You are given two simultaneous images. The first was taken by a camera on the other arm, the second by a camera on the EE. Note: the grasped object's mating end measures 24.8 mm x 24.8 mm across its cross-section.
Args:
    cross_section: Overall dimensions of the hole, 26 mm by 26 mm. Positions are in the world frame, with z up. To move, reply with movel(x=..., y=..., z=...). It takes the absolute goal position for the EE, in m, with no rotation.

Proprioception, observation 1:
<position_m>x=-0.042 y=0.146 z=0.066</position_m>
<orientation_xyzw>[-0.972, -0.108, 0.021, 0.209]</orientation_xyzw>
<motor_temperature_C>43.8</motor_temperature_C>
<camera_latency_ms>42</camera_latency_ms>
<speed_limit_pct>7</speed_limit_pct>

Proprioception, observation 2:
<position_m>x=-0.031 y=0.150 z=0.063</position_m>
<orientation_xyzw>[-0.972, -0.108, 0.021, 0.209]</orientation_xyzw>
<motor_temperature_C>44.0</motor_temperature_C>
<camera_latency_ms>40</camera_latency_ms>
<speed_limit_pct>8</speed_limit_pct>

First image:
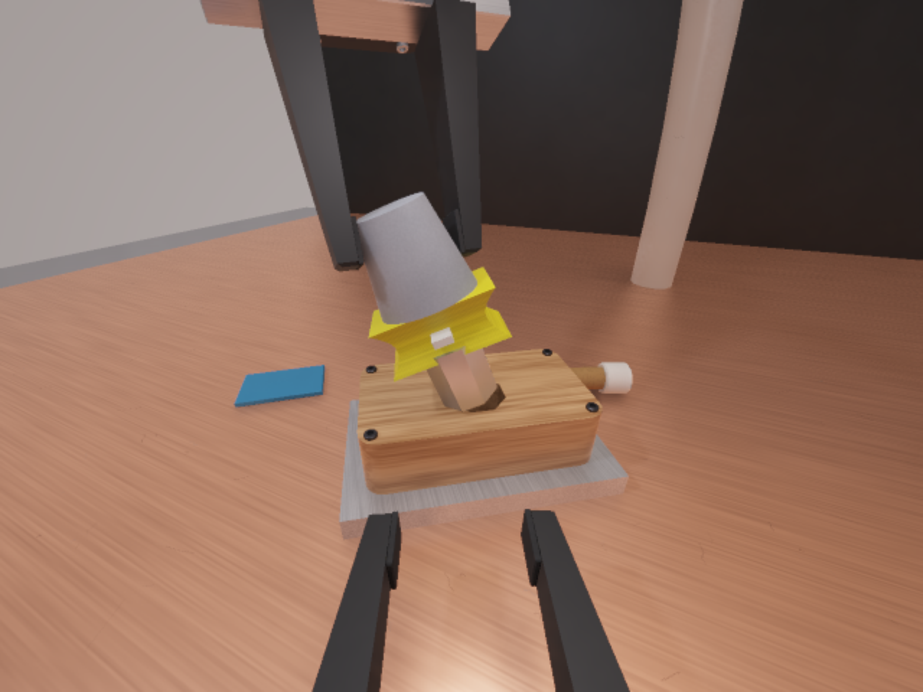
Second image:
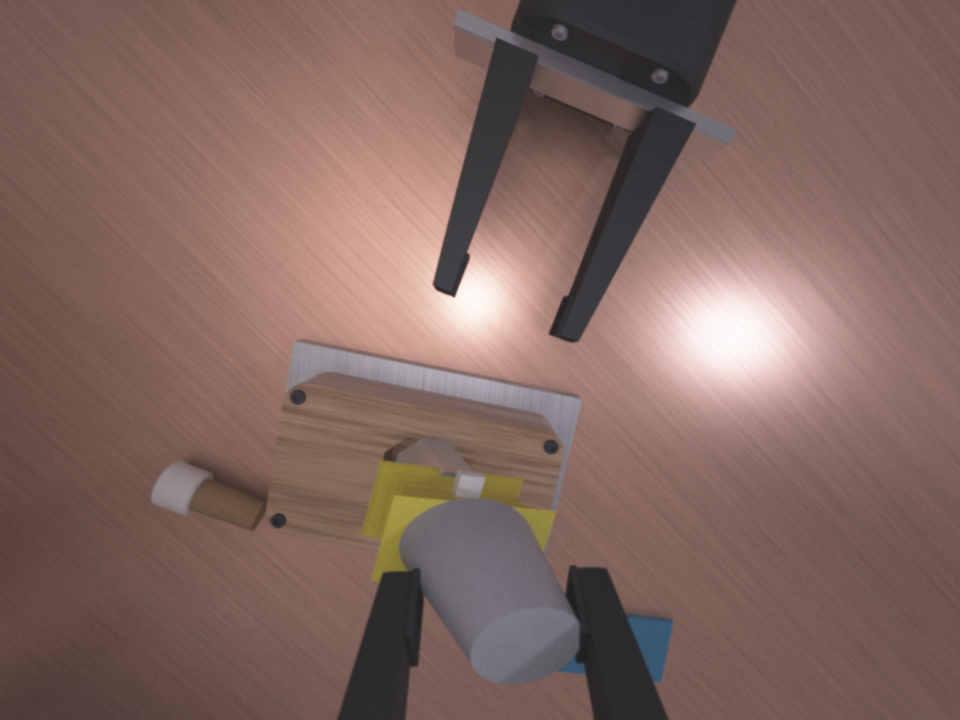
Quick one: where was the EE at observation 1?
x=-0.042 y=0.146 z=0.066
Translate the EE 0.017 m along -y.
movel(x=-0.031, y=0.133, z=0.063)
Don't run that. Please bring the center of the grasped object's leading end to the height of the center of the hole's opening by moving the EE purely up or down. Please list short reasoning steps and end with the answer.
Now at x=-0.031 y=0.150 z=0.063
Move by x=0.000 y=0.000 z=-0.004
x: -0.031 + 0.000 = -0.031
y: 0.150 + 0.000 = 0.150
z: 0.063 - 0.004 = 0.059
Answer: movel(x=-0.031, y=0.150, z=0.059)
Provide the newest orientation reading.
[-0.972, -0.108, 0.021, 0.209]
